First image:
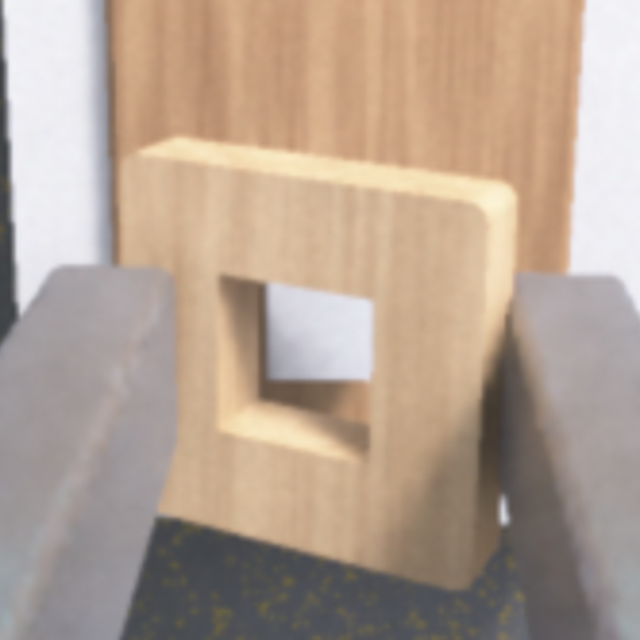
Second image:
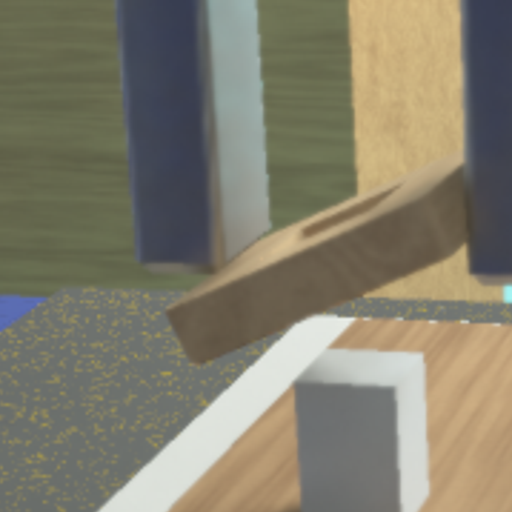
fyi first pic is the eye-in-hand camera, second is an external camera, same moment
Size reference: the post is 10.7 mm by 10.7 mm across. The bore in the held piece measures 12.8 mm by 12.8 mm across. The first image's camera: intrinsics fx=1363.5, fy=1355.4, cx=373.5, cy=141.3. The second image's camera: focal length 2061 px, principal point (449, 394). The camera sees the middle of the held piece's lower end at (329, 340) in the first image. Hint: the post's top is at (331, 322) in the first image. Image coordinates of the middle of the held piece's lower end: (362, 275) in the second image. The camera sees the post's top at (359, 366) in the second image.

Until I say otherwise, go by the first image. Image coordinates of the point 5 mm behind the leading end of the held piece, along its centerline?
(299, 362)
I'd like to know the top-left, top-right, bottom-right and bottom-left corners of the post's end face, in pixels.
(268, 261), (395, 264), (392, 380), (268, 378)
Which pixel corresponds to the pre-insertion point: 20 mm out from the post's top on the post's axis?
(324, 427)
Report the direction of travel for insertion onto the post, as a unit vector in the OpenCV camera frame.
[-0.01, -0.25, 0.97]
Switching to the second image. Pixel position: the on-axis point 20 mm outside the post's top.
(350, 174)
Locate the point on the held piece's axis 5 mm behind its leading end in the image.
(340, 230)
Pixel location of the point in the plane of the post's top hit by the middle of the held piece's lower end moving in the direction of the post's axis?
(365, 360)
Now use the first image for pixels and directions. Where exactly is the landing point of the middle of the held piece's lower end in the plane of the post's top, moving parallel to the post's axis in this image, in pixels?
(332, 298)
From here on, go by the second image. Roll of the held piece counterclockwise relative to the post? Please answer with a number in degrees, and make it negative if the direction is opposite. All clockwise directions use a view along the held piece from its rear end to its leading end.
0
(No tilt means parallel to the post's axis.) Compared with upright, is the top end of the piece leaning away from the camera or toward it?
away
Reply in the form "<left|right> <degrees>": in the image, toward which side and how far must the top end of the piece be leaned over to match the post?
right 23
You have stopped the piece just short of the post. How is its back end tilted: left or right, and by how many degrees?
Left, 23°
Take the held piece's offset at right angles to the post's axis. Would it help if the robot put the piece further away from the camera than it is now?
No
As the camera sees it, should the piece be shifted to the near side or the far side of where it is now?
the near side
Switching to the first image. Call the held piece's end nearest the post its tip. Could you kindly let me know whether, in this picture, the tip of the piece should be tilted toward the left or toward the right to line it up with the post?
The tip should be tilted toward the left.
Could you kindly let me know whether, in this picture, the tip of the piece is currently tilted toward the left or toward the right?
The tip is tilted toward the right.
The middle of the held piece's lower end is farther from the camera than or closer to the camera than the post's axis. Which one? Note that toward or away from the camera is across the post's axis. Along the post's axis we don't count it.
Closer
